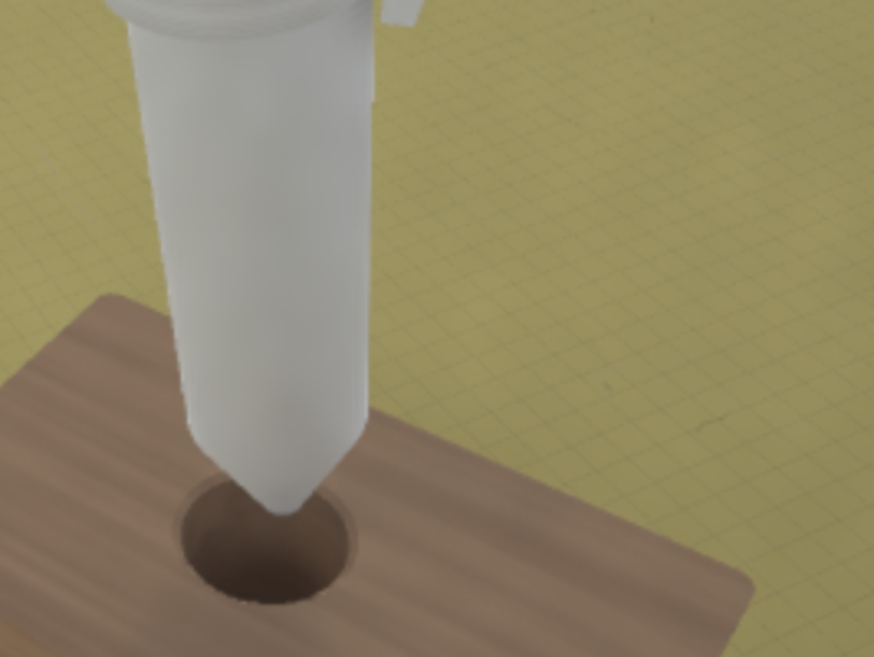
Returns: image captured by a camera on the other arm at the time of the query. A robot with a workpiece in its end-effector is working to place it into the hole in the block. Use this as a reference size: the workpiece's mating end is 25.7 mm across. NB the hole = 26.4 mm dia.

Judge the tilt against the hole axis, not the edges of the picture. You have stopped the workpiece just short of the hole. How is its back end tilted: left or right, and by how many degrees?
Left, 6°
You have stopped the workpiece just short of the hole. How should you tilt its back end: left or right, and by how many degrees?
Right, 6°
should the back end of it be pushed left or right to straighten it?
right
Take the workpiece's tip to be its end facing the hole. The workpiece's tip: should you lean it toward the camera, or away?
toward
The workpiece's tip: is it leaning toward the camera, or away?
away
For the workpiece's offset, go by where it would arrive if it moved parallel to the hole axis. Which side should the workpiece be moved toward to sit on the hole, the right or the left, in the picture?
left
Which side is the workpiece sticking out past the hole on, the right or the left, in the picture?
right
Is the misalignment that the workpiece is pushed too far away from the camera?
Yes
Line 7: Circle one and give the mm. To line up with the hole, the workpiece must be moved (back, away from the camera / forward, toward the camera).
Forward, toward the camera, 4 mm
